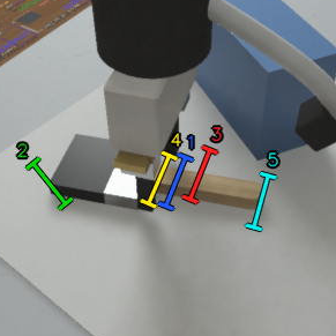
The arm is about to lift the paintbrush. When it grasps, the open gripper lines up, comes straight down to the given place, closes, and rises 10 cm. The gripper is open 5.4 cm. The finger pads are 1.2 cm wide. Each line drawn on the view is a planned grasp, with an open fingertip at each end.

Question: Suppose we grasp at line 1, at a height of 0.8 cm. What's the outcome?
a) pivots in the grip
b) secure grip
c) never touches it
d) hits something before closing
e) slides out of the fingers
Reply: b
